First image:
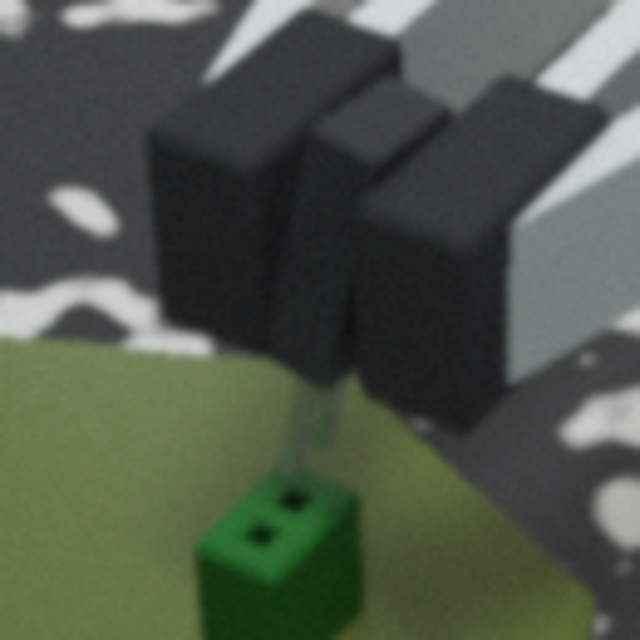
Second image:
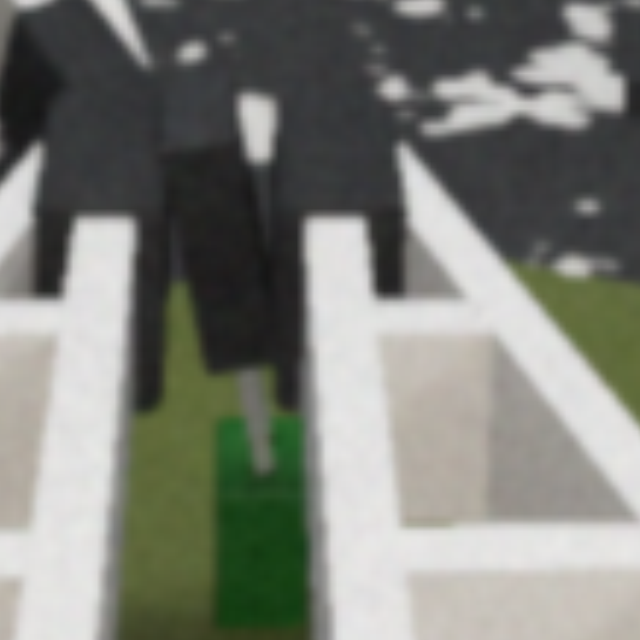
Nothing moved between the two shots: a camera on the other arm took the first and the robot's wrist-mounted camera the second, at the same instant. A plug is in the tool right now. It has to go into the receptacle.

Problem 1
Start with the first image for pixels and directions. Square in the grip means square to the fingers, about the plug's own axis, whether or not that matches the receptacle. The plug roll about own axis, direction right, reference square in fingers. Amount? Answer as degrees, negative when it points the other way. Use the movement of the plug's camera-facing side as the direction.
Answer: 0.6
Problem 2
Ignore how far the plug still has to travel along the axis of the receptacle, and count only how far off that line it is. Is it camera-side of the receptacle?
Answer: No.
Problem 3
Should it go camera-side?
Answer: Yes.
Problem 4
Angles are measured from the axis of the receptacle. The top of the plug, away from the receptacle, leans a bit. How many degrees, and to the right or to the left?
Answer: 12.1° to the right
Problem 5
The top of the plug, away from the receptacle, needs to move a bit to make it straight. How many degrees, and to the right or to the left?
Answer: 12.1° to the left
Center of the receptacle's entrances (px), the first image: (277, 516)
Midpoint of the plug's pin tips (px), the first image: (306, 458)
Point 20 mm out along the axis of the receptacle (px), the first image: (260, 246)
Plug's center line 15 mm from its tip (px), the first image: (350, 261)
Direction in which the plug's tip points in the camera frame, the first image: [-0.18, 0.74, 0.64]
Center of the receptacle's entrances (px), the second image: (262, 451)
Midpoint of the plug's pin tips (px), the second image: (264, 448)
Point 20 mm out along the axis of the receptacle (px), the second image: (267, 168)
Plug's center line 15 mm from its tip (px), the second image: (224, 249)
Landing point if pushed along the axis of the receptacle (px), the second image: (263, 479)
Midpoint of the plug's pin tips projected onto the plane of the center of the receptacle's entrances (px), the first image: (307, 486)
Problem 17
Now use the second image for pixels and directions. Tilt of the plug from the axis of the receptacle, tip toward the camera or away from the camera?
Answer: Away
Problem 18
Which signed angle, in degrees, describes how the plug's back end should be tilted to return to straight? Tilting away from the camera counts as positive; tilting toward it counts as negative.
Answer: +6.7°
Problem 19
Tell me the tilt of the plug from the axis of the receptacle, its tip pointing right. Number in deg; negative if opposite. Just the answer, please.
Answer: 10.1
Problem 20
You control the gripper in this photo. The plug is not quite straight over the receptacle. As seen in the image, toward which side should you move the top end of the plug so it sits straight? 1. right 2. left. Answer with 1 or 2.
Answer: 1
